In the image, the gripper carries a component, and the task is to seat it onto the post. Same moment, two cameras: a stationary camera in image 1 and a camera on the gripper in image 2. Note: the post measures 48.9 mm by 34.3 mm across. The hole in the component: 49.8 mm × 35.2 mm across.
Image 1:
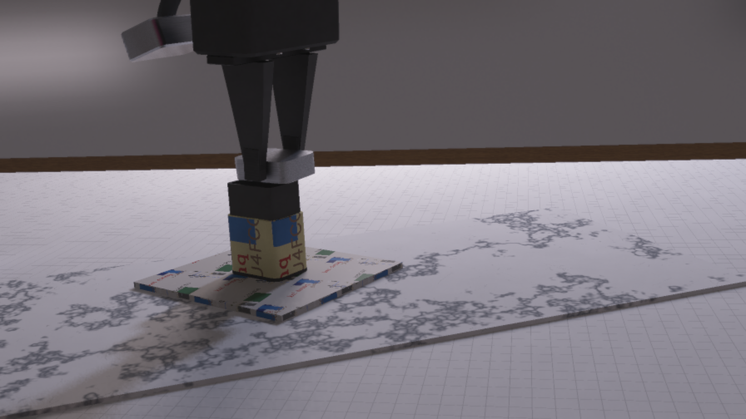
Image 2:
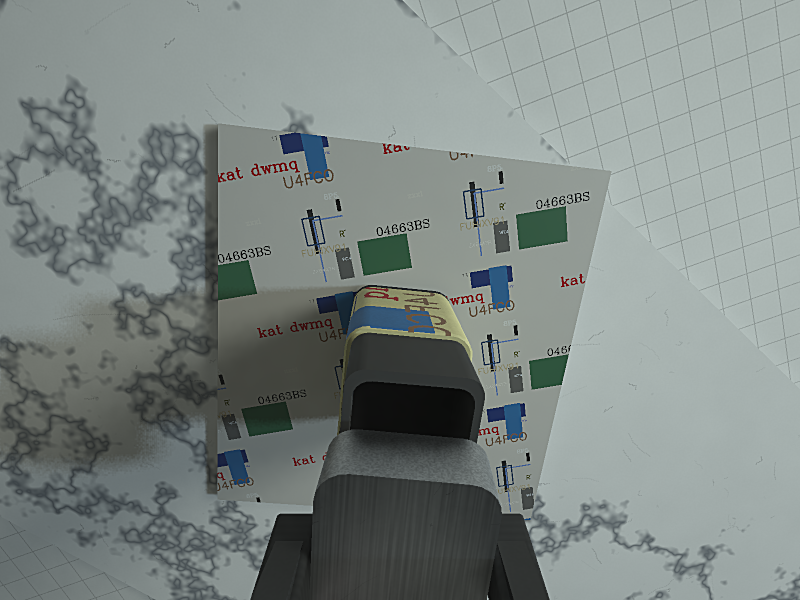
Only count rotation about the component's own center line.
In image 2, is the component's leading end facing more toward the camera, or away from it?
Away
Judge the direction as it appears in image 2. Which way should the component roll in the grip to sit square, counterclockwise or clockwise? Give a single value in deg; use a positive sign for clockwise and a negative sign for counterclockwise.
-5
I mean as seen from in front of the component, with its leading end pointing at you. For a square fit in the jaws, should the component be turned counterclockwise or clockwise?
Clockwise
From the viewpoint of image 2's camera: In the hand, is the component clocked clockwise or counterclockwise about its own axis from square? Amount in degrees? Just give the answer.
5° clockwise
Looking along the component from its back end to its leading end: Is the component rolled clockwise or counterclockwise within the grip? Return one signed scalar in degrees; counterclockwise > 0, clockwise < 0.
-5
